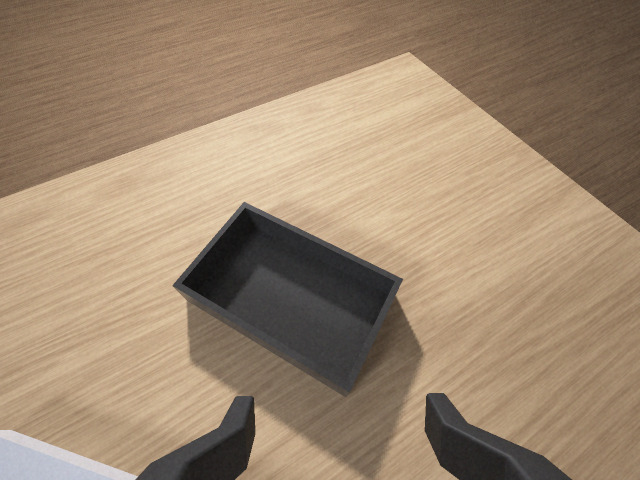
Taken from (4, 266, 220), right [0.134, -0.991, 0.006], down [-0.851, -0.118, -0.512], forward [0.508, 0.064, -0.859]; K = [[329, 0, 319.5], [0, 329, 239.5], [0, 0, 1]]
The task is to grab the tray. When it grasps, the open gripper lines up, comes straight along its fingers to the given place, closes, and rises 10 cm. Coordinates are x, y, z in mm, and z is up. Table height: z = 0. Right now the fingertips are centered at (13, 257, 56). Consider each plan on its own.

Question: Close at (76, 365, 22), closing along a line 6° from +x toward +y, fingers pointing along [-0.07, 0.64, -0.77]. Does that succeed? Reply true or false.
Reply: false

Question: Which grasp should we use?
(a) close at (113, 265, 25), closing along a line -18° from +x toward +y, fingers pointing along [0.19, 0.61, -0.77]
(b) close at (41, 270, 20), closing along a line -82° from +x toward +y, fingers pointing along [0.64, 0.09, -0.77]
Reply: (a)

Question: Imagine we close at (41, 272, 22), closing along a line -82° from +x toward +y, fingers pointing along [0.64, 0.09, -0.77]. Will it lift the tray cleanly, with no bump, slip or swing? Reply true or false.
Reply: false
